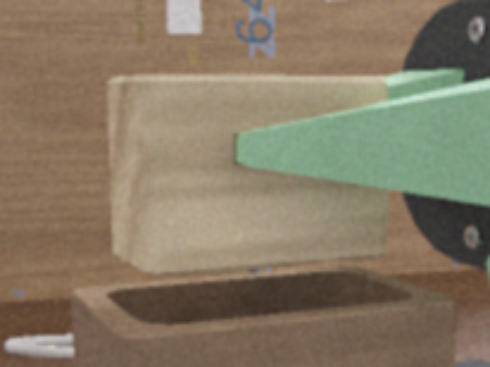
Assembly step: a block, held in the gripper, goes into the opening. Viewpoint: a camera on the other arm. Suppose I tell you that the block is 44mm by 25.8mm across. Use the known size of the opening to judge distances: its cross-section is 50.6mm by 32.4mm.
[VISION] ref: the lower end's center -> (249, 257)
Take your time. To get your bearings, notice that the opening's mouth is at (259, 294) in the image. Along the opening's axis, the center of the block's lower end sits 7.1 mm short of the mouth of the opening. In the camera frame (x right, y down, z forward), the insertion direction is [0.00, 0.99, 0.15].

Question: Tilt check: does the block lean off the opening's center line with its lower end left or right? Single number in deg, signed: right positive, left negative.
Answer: 0

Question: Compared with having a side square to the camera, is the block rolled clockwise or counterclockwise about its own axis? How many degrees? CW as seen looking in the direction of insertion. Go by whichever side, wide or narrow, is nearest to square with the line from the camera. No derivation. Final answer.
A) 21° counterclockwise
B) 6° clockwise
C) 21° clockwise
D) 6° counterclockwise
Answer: A

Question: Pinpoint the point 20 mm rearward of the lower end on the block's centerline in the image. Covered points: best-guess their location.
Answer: (248, 144)

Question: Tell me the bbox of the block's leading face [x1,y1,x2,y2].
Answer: [116, 240, 385, 278]

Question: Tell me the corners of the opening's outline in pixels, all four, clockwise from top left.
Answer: (98, 290), (344, 269), (426, 298), (146, 327)

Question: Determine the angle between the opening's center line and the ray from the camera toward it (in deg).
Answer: 78

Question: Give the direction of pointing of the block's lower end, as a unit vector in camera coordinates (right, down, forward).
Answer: [0.00, 0.99, 0.15]

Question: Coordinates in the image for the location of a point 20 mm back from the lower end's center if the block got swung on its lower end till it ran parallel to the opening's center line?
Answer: (248, 144)

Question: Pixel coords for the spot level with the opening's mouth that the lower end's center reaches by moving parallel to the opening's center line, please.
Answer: (250, 296)
